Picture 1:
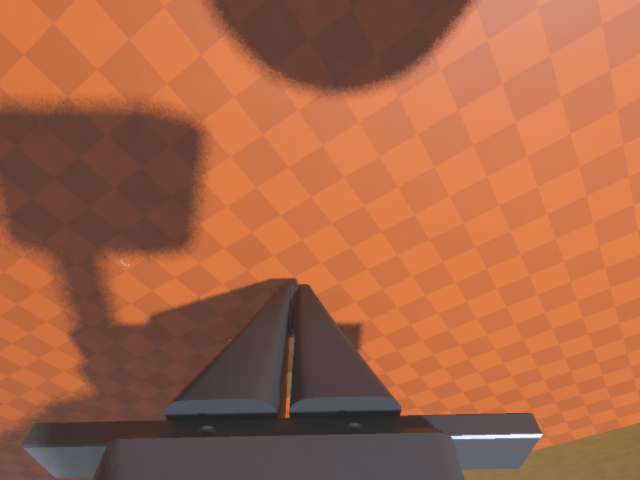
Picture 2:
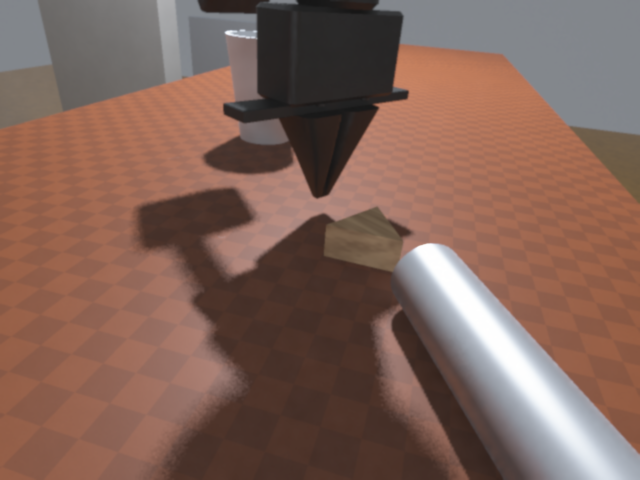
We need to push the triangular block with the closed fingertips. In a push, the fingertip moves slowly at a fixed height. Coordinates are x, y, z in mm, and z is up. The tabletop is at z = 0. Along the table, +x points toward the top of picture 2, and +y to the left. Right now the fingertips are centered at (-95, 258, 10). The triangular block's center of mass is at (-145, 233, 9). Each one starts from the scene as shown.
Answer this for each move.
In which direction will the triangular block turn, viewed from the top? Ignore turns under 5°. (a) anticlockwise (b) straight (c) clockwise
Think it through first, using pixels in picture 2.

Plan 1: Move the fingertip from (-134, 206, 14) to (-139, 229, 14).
Center of mass: (366, 238)
Path: (414, 224) to (373, 226)
Looking along the push, its line passes 5 mm right of the center of mass.
Pushing on the right turns it counterclockwise.
Answer: a

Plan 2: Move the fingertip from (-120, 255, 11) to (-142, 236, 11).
Center of mass: (366, 238)
Path: (325, 213) to (361, 233)
The line of the push goes through the center of mass.
That leaves almost no lever to turn it.
Answer: b

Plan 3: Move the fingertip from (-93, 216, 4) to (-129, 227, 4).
Center of mass: (366, 238)
Path: (384, 207) to (372, 232)
The line of the push goes through the center of mass.
That leaves almost no lever to turn it.
Answer: b
